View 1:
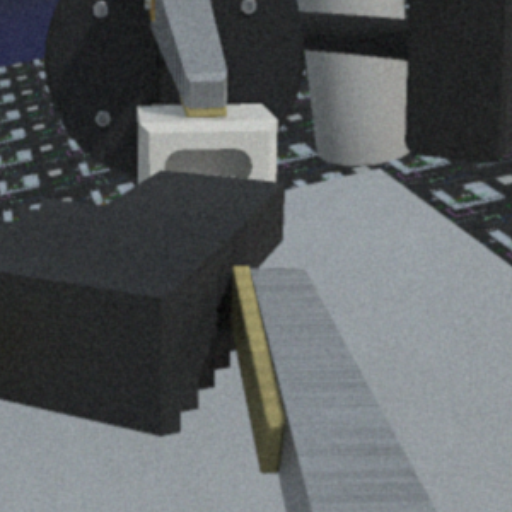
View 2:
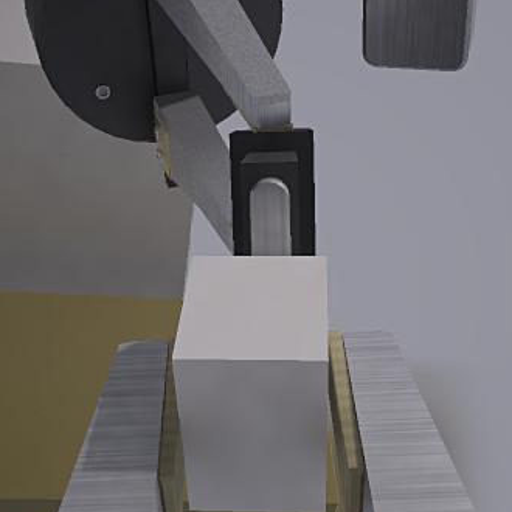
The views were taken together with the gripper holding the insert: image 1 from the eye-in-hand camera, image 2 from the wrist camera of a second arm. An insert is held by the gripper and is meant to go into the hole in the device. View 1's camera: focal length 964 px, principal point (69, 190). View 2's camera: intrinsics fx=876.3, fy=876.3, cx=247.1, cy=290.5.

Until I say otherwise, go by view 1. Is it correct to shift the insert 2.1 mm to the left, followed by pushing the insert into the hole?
Not yet. Tilt the insert's back end 24 degrees to the right and 3 degrees toward the top of the picture, pivoting on its tip. Then make that move, and guide it straight in.
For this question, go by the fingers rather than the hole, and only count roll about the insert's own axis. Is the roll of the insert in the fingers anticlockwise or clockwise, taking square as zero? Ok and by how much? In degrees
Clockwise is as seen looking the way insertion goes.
1 degree clockwise
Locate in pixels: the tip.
(232, 194)
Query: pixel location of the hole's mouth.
(208, 167)
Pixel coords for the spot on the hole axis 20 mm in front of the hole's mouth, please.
(218, 190)
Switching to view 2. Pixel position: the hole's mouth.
(264, 325)
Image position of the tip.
(270, 230)
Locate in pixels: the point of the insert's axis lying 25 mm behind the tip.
(272, 212)
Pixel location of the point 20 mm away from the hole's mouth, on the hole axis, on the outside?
(270, 249)
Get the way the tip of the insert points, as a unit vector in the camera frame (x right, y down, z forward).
[-0.04, 0.21, -0.98]
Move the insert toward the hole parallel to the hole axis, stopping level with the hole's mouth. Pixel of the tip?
(263, 314)
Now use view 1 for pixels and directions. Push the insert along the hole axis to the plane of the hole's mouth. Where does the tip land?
(219, 167)
